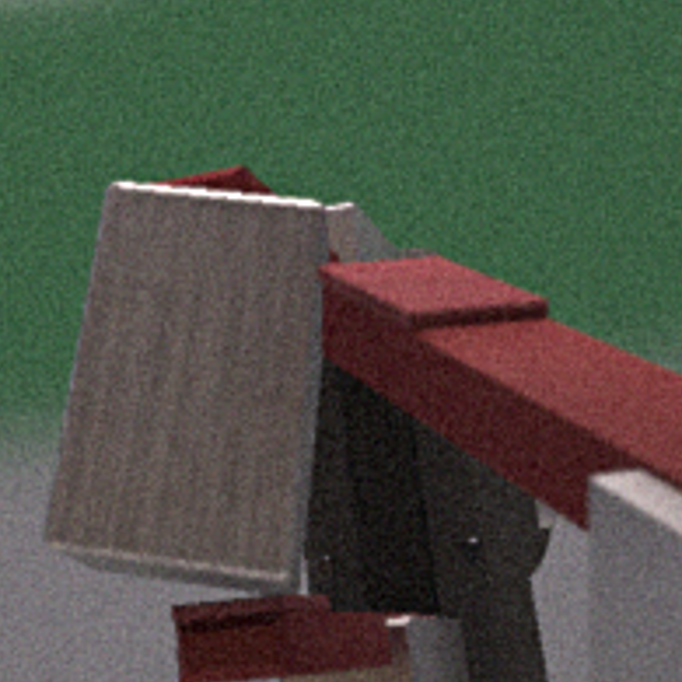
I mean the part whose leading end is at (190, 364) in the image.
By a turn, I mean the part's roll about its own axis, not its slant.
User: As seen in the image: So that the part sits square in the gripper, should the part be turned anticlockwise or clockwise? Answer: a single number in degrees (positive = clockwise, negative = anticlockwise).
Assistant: -12
